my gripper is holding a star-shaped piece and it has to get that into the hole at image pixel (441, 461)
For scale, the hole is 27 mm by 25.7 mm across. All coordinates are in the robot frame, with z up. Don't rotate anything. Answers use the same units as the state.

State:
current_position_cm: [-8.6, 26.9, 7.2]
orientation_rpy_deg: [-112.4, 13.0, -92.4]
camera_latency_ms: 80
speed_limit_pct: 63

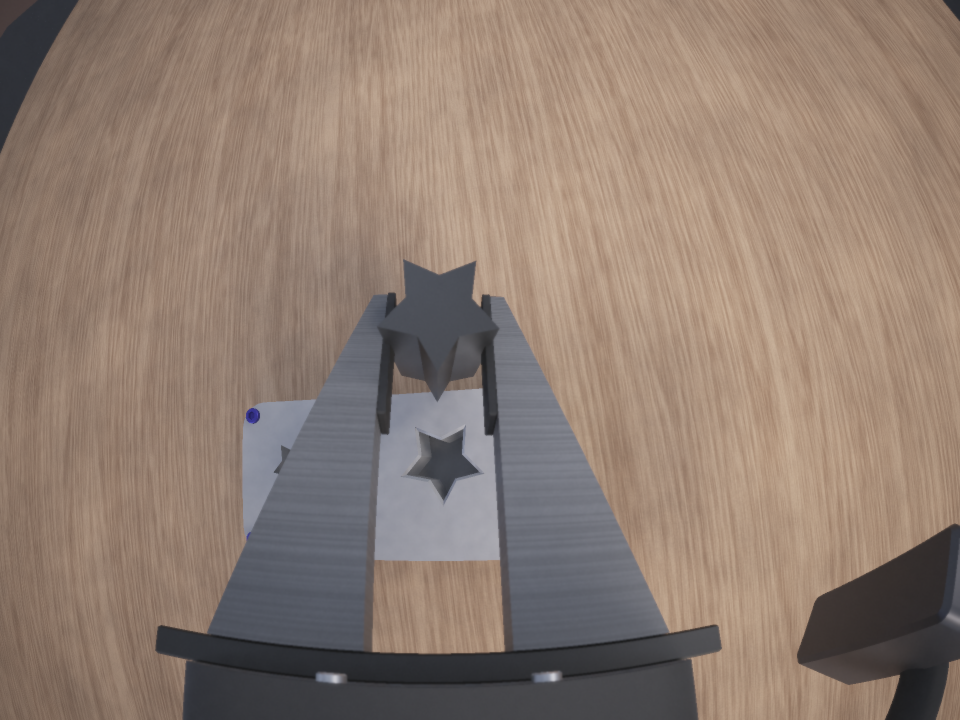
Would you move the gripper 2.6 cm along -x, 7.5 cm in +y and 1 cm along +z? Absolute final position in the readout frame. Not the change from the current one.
[-11.2, 34.4, 8.2]
